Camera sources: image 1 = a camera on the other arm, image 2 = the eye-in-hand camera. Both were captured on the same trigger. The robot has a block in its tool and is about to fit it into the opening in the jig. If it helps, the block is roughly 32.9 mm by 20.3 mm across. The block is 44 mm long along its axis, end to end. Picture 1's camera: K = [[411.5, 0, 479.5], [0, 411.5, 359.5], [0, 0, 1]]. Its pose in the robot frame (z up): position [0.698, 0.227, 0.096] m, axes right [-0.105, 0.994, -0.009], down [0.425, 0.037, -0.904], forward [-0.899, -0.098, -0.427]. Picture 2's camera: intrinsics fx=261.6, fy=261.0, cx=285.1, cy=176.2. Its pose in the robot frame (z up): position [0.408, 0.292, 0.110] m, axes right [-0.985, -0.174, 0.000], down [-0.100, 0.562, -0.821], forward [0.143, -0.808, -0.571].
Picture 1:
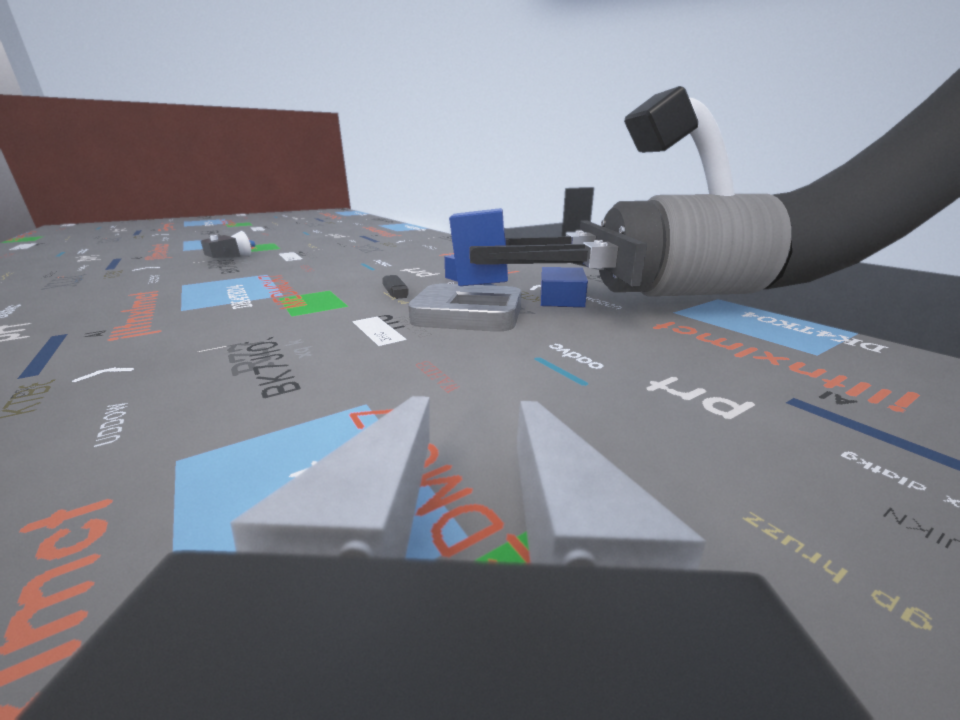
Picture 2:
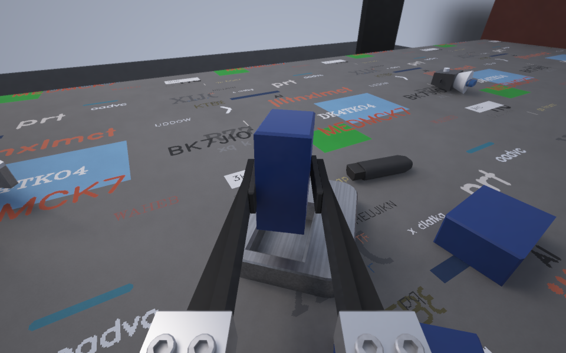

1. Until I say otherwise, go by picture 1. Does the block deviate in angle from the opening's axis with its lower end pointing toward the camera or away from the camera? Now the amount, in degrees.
1° toward
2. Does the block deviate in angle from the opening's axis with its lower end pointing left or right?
Right
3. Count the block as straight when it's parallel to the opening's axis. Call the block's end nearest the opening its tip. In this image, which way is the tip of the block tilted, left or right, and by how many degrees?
Right, 6 degrees
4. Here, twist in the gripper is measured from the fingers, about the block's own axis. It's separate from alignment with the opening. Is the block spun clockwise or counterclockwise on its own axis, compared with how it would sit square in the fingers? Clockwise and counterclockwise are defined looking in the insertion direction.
Clockwise
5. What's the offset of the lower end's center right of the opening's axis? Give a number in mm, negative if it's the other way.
3
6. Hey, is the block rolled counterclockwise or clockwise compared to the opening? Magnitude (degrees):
7° counterclockwise
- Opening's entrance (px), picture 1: (479, 298)
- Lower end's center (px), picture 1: (484, 280)
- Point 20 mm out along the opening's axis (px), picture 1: (479, 269)
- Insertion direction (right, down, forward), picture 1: [0.01, 0.90, 0.43]
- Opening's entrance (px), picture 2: (285, 224)
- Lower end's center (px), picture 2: (285, 210)
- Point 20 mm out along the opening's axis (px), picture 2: (285, 194)
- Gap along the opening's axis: 12 mm
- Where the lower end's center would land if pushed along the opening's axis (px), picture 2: (285, 228)
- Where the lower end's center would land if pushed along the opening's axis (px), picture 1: (484, 298)
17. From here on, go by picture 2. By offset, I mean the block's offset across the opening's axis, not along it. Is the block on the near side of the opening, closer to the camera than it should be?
Yes
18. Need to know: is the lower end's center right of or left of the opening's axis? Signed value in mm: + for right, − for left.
0
